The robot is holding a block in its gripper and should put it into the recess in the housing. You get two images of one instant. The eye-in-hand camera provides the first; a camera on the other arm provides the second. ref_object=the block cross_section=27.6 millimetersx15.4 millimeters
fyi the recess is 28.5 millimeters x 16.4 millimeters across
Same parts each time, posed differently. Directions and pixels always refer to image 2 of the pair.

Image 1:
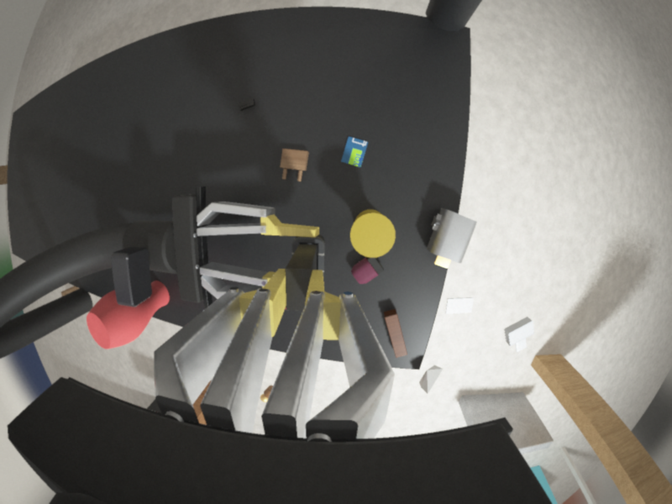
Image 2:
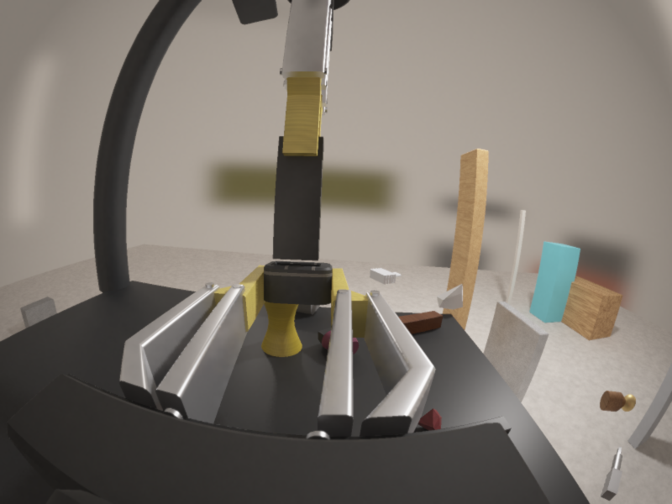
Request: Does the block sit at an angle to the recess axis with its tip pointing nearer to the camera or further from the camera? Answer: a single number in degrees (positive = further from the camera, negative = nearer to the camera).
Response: 0.0
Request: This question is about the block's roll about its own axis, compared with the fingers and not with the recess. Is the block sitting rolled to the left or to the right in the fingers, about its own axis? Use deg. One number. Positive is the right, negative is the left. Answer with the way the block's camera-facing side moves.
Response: 0.0
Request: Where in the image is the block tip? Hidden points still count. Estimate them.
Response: [296, 258]
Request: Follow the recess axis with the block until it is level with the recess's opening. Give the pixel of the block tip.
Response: [296, 263]
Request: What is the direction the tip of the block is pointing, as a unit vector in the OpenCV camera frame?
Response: [-0.04, 1.00, 0.08]

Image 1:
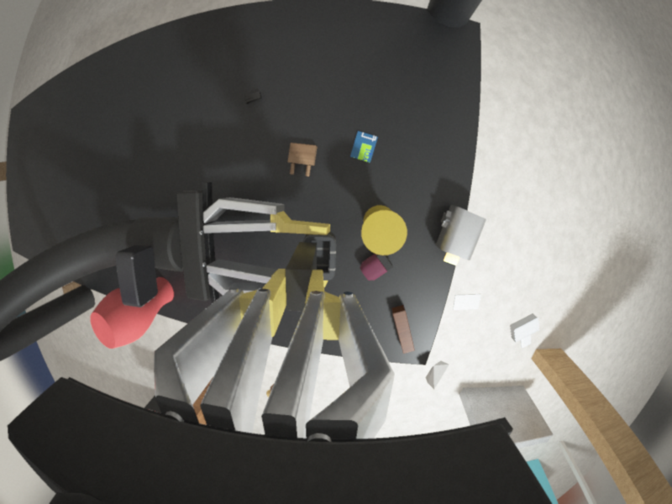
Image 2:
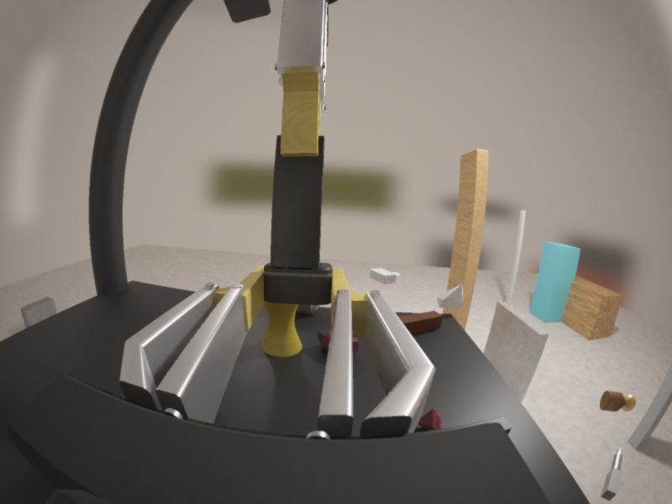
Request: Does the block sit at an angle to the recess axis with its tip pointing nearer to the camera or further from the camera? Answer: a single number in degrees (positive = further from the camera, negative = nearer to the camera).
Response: 0.0
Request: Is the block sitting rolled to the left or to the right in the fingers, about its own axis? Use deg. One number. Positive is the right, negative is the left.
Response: 0.0
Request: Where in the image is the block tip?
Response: [295, 265]
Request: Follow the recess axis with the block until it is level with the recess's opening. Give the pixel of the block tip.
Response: [295, 266]
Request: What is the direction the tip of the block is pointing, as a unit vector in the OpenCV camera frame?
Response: [-0.04, 1.00, 0.08]

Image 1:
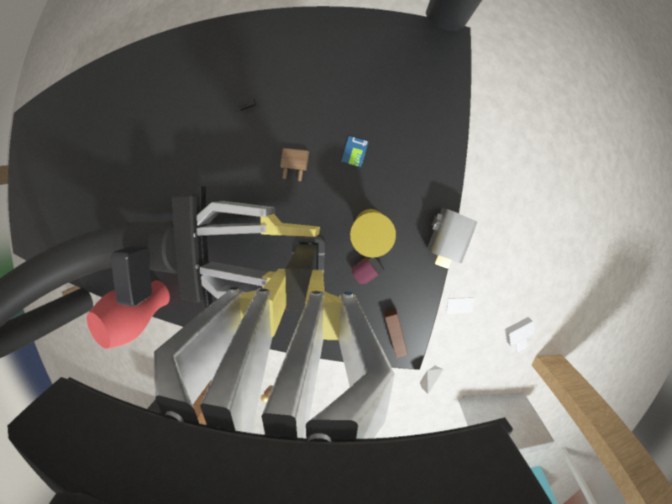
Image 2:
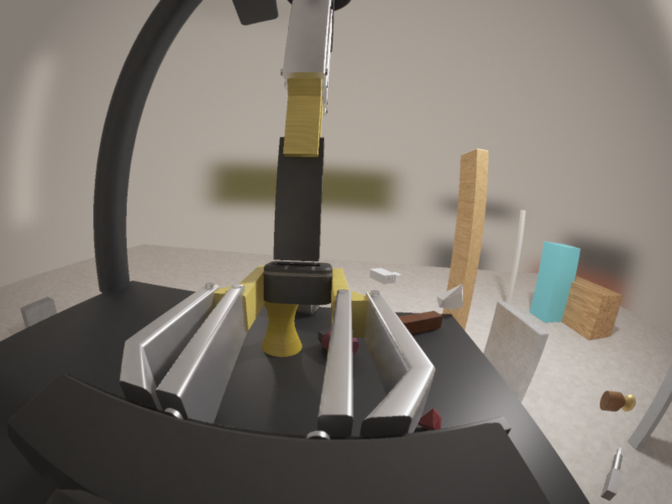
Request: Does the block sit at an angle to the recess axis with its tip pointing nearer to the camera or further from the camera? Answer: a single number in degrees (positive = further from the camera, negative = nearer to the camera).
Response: -0.2
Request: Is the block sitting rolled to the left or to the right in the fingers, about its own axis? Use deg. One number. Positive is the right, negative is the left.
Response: 0.0
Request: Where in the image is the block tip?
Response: [297, 259]
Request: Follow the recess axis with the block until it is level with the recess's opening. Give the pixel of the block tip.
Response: [297, 264]
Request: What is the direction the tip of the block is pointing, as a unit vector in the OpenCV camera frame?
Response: [-0.04, 1.00, 0.07]

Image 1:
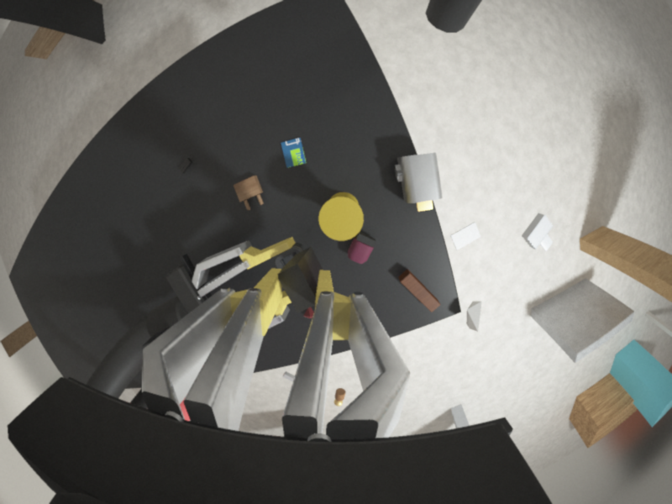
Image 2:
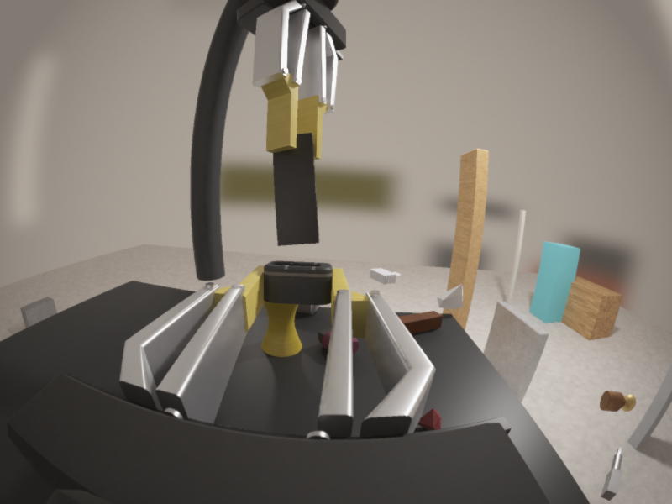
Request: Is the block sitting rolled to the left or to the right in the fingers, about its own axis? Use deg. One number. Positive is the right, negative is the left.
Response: 28.9
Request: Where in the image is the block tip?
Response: [299, 244]
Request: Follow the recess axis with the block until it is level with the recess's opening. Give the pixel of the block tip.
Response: [298, 260]
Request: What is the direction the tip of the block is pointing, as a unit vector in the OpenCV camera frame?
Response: [0.07, 0.99, 0.08]

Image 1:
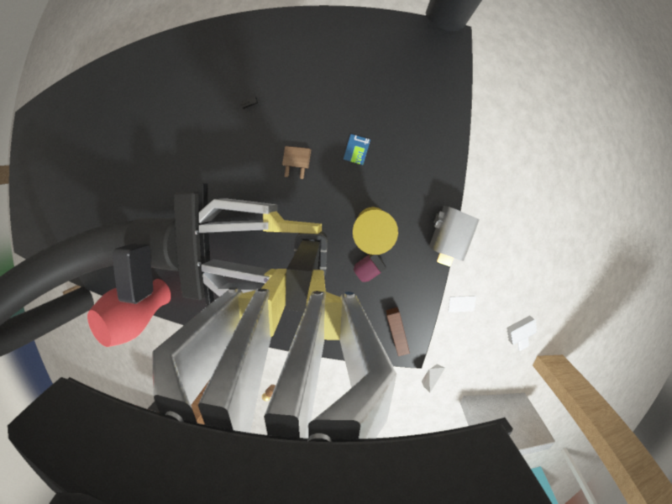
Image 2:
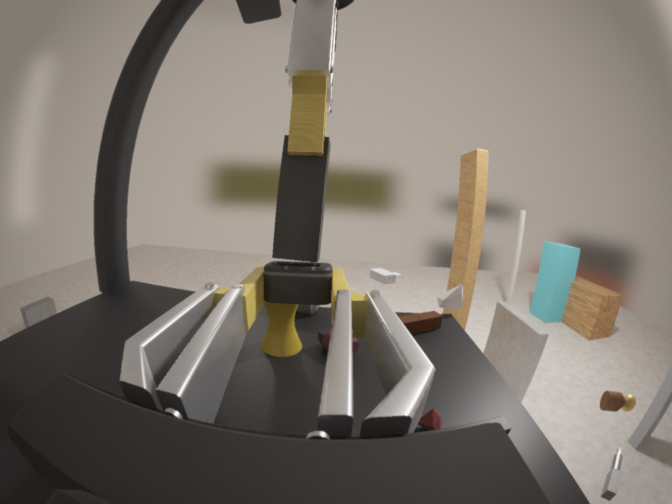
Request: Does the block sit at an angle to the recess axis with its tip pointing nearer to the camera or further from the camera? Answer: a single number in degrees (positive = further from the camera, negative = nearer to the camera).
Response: 1.5
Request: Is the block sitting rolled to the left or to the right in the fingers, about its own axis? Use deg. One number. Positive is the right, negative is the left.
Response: -3.5
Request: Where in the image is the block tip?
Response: [296, 258]
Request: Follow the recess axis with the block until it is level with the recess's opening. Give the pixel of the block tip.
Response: [296, 264]
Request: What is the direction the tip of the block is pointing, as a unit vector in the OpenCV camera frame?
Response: [-0.09, 0.99, 0.10]
